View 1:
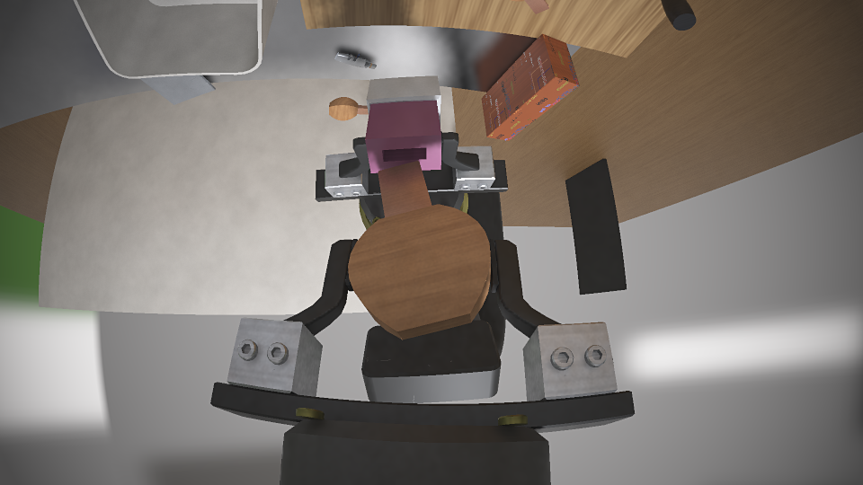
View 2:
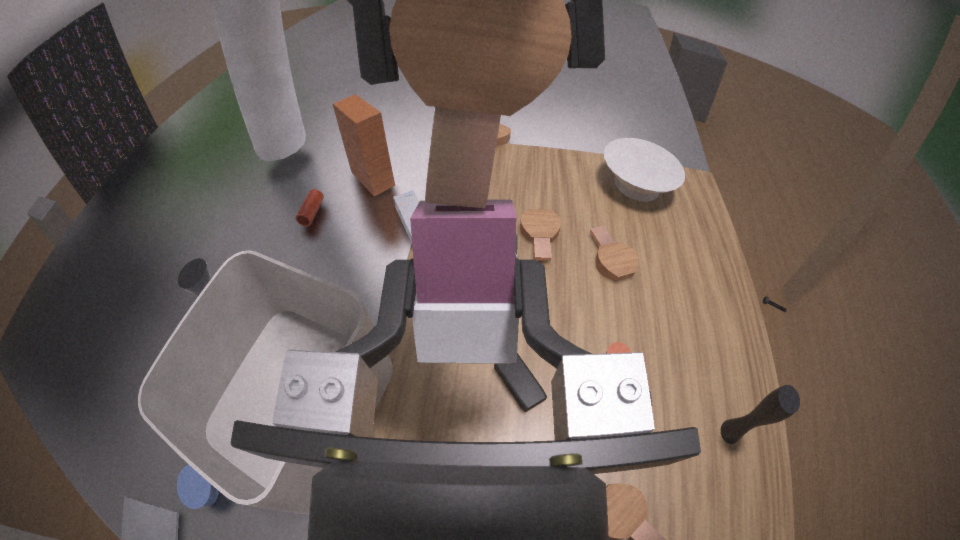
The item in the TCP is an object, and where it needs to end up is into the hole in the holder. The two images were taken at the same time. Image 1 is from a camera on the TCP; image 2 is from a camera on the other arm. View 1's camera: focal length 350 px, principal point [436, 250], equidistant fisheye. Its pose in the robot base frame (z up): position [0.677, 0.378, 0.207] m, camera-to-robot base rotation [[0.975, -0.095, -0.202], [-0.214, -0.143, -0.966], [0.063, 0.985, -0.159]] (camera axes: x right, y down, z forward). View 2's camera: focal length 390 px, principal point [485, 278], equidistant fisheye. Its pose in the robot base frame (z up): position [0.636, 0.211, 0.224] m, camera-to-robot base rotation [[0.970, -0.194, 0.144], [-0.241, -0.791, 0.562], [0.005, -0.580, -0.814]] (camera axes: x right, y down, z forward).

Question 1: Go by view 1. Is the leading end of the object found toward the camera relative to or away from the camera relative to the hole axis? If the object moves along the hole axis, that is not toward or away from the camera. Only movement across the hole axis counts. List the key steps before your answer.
View 1: tip at [399, 170], hole at [404, 154]
View 2: tip at [454, 202], hole at [464, 208]
Let g be the gap along the axis, d the offset away from view 1's camera, and s the offset to the right in view 1
s ≈ -1.6 mm
In view 1 it looks 5.2 mm out along the axis: 0.62 g + 0.78 d + 0.01 s = 5.2
In view 2 it looks 1.3 mm out along the axis: 0.95 g - 0.3 d - 0.04 s = 1.3
Solving: g = 2.7 mm, d = 4.5 mm
Final answer: Away
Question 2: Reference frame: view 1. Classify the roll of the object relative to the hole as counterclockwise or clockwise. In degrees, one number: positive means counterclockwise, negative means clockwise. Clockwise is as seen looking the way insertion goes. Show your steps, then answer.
Across its tip, its midline runs from [380, 175] to [419, 165]
Matched to the hole, that would run from [379, 173] to [419, 167]
So it's rolled about 8° counterclockwise
Final answer: 8
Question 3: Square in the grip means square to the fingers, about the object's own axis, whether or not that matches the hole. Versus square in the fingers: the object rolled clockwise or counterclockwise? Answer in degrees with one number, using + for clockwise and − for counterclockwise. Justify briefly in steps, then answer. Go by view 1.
Across its tip, its midline runs from [380, 175] to [419, 165]
Square in the fingers, that would run from [379, 173] to [419, 167]
So it's rolled about 7° counterclockwise
Final answer: -7
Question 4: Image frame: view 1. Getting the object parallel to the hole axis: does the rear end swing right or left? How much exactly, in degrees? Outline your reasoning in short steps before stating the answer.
Tip at [399, 170]
50 mm back along its center line: [430, 305]
If it were straight, that would be at [399, 308]
The difference has a component of 30.7 px right
At about 4.13 px/mm, that's 30.7 / 4.13 = 7.4 mm
Its rear end leans asin(7.4 / 50) = 9° that way, so its tip points left
Final answer: 9° left
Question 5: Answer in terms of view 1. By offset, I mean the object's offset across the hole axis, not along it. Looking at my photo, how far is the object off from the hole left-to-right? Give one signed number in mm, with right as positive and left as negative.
-1.6 mm
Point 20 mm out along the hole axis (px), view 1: [404, 197]
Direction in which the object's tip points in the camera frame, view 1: [-0.21, -0.80, 0.57]
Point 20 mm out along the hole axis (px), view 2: [463, 125]
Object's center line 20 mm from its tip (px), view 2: [466, 115]
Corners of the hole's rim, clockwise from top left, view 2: [436, 205], [494, 205], [494, 211], [433, 211]
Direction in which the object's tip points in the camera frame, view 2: [-0.15, 0.87, 0.47]
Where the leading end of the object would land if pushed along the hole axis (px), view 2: [455, 213]
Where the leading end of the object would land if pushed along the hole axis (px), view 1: [399, 165]
